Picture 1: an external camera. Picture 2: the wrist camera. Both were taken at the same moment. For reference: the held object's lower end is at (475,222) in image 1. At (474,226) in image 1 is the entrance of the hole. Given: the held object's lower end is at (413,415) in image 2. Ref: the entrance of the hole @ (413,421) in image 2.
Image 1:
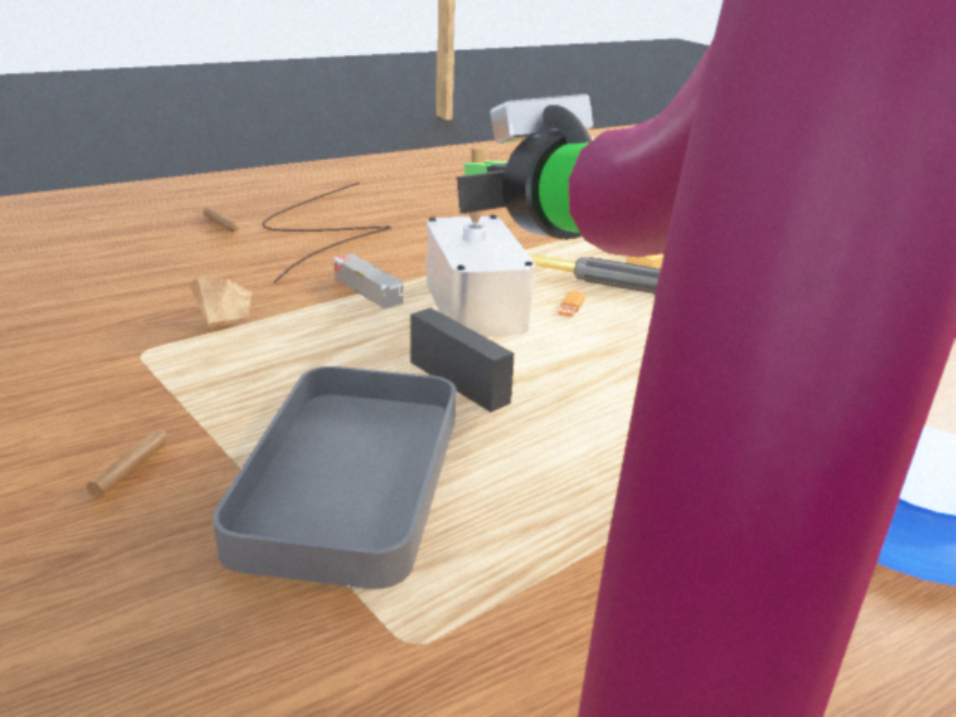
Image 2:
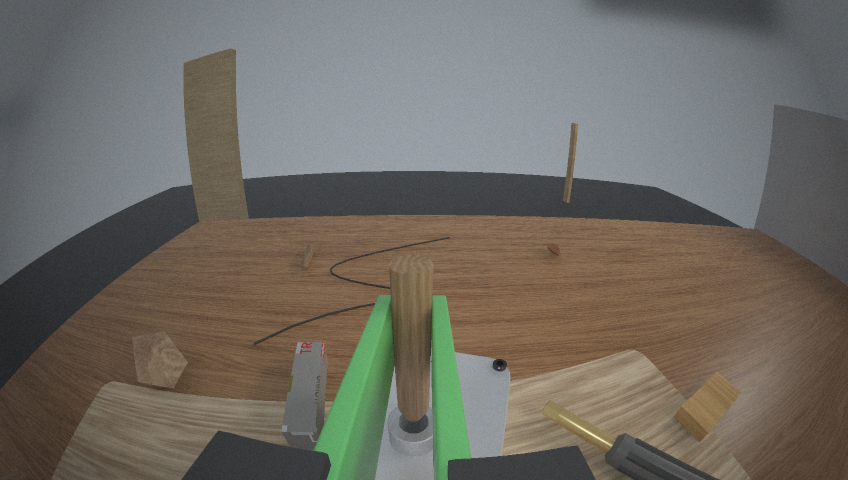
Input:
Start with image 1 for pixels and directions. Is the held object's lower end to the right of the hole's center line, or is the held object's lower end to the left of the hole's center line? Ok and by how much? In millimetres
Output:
right, 0.1 mm
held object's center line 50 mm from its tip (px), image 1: (477,156)
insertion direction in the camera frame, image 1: [-0.04, 0.88, 0.47]
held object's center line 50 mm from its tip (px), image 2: (411,288)
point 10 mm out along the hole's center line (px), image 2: (413,404)
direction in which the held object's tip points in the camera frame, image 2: [-0.02, 0.91, 0.41]
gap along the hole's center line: 3.4 mm
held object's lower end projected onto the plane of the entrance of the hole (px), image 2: (413,421)
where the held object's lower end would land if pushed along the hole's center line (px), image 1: (474,226)
